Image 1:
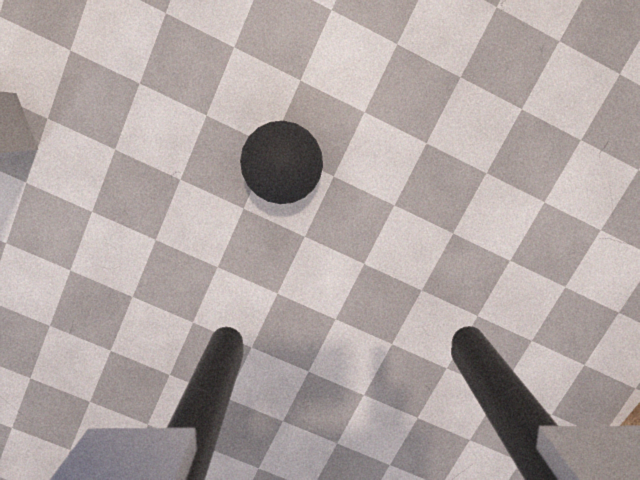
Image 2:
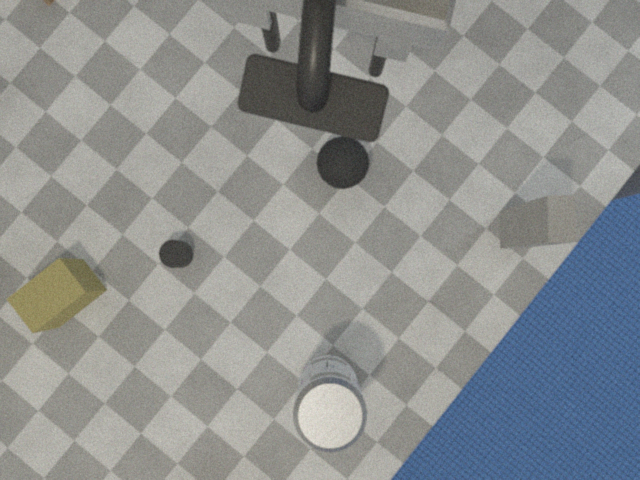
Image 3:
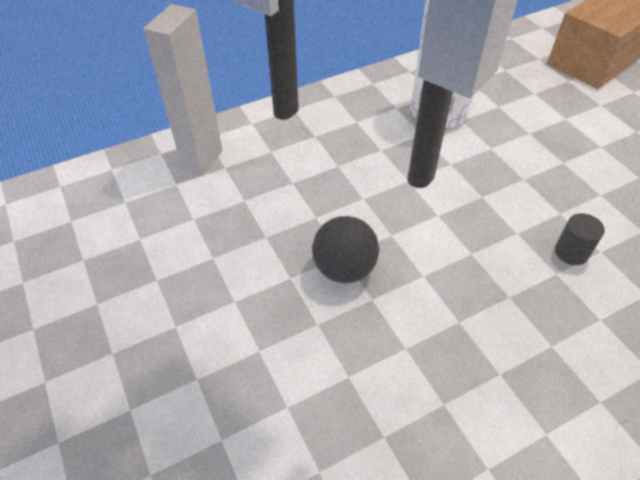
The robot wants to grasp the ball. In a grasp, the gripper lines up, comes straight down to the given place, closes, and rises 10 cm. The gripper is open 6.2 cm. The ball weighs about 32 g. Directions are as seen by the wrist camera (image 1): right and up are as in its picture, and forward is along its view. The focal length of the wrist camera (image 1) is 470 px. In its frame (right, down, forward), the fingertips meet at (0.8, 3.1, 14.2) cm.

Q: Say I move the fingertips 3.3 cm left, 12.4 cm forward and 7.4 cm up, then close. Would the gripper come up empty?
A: No.

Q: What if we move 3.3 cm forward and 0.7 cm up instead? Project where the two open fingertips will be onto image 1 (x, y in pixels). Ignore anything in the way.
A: (258, 306) and (425, 305)

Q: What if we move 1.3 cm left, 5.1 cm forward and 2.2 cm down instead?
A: (232, 371) and (383, 370)
